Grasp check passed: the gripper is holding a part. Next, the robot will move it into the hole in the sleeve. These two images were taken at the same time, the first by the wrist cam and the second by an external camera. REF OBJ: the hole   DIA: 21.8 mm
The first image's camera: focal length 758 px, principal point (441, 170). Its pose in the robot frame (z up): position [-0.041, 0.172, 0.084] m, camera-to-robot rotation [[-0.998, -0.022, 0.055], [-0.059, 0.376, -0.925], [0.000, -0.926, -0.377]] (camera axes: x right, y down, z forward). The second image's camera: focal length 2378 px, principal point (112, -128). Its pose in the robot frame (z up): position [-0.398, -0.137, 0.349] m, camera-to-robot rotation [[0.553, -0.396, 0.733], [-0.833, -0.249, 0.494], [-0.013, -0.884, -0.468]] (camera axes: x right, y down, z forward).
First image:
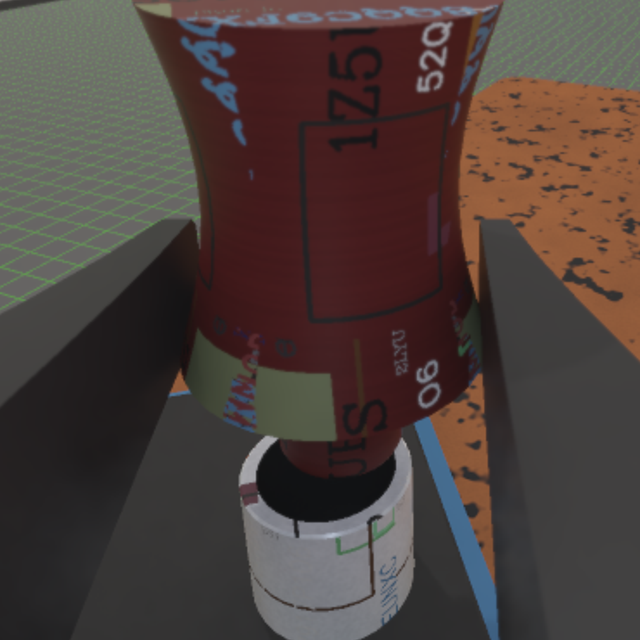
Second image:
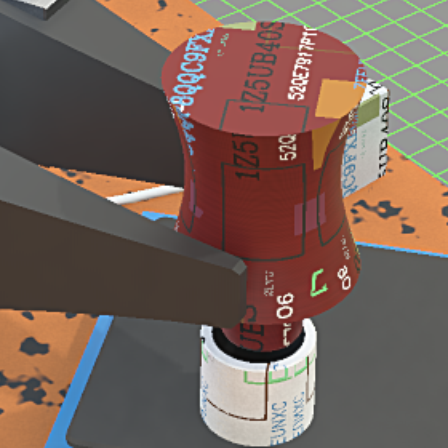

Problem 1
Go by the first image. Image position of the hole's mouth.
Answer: (326, 466)
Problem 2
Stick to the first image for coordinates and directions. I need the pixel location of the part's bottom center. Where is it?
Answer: (341, 435)
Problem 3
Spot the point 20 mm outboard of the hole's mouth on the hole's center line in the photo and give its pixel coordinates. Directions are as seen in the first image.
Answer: (318, 360)
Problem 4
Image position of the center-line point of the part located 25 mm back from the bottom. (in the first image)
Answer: (336, 297)
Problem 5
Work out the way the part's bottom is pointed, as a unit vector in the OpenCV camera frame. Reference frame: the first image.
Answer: [-0.02, 0.93, 0.38]
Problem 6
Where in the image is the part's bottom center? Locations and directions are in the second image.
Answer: (261, 325)
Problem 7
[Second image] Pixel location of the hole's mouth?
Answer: (258, 333)
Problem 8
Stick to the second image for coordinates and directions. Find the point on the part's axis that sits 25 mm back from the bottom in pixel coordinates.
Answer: (262, 238)
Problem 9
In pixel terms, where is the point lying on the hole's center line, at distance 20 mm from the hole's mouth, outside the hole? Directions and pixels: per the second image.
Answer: (259, 263)
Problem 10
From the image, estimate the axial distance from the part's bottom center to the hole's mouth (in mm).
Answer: 4.5 mm
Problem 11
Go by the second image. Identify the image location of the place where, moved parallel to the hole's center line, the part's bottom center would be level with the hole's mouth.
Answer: (261, 341)
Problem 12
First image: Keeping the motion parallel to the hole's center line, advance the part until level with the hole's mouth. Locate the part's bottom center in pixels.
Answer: (342, 457)
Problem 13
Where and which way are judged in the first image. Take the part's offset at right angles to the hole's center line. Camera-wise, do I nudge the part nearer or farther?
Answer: nearer
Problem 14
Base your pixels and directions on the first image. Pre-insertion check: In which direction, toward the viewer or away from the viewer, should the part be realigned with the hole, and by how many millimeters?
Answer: Toward the viewer, 1.5 mm
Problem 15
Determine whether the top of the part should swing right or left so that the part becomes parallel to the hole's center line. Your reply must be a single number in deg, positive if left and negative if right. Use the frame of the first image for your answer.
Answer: 1.1
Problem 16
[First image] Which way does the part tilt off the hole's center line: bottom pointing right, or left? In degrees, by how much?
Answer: Left, 1.1°
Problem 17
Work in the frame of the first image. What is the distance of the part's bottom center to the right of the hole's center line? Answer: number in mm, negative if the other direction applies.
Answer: 2.6
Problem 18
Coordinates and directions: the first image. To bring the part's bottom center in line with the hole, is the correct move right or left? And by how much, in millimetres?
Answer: Left, 2.6 mm
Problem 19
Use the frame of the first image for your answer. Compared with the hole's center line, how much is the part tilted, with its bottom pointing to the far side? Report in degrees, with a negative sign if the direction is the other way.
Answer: 0.2
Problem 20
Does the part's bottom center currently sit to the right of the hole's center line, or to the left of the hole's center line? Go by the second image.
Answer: Right
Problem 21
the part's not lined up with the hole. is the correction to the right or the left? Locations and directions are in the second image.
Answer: to the left
